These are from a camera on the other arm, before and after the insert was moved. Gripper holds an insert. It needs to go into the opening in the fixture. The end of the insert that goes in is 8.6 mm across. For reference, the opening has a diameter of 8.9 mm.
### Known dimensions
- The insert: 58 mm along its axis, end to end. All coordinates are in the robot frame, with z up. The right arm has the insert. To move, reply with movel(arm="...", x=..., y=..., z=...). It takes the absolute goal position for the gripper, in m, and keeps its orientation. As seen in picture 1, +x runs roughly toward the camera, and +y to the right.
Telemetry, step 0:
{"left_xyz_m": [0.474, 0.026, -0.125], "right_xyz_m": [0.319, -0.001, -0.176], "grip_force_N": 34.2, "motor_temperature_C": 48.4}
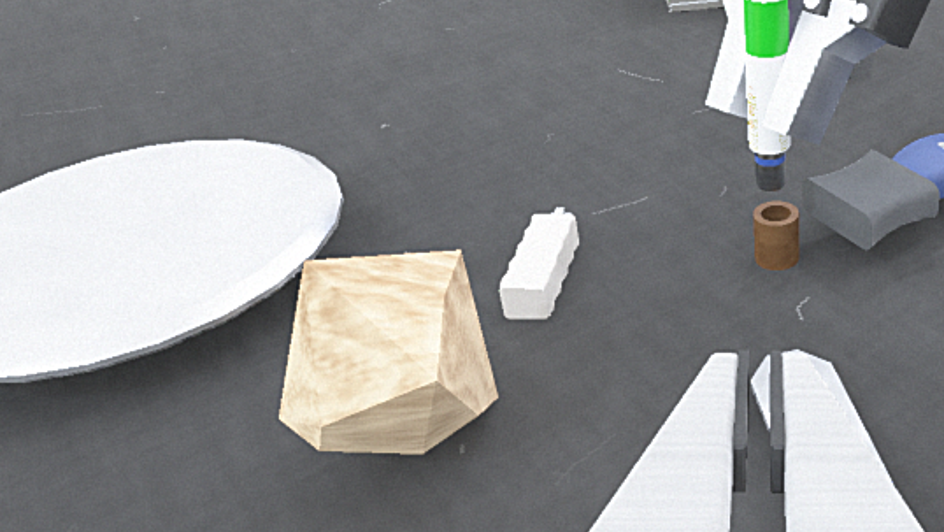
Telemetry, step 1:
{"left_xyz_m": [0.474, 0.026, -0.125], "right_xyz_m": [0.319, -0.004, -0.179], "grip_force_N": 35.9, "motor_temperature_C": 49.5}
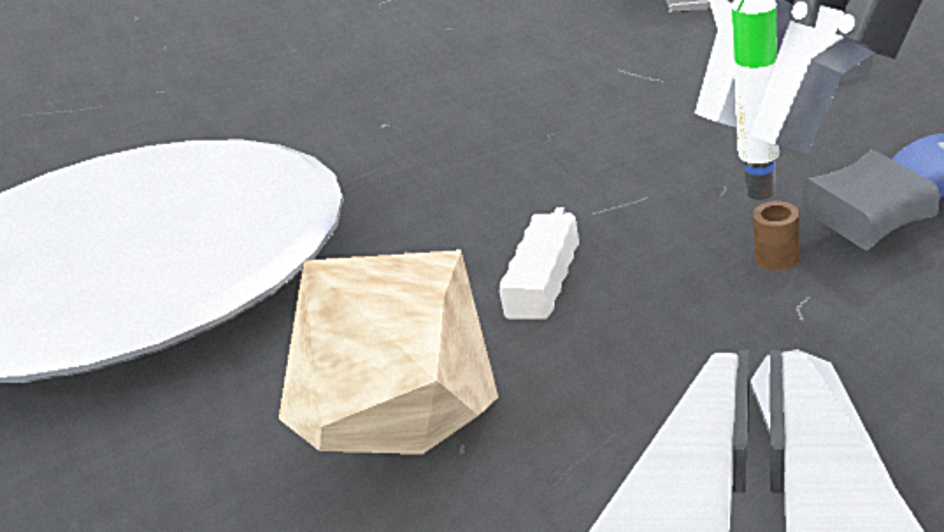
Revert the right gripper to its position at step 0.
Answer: movel(arm="right", x=0.319, y=-0.001, z=-0.176)
